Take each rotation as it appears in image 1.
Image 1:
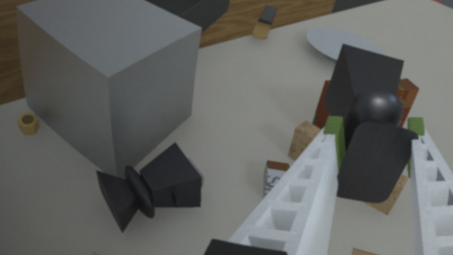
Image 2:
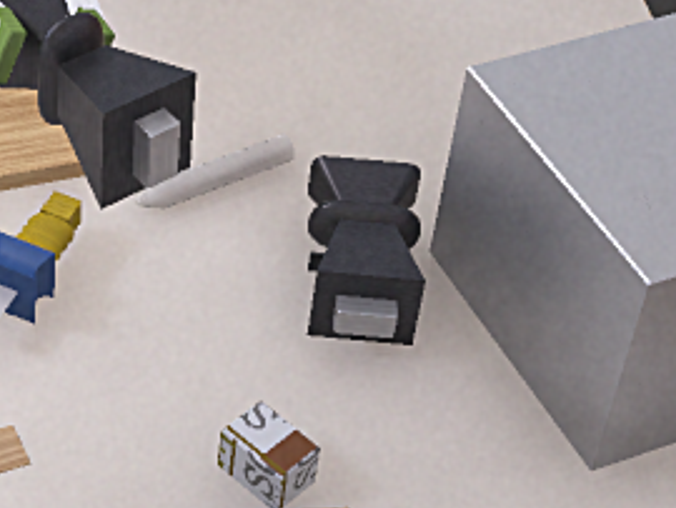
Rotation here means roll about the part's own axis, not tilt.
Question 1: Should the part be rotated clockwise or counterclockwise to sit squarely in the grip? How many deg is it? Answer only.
Counterclockwise, 20°
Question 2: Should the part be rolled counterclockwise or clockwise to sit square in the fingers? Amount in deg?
Counterclockwise, 20°
